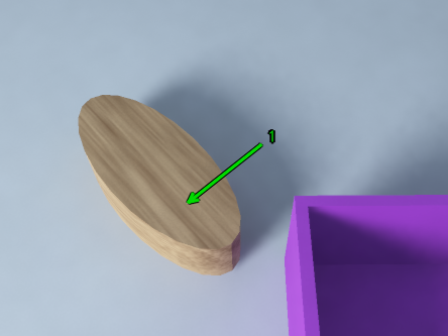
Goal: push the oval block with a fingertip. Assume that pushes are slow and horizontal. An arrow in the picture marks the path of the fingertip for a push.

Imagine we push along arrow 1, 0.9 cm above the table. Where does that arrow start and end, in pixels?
From [260, 145] to [189, 201]

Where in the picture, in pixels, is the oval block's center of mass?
[157, 180]

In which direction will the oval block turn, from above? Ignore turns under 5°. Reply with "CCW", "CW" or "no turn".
CW
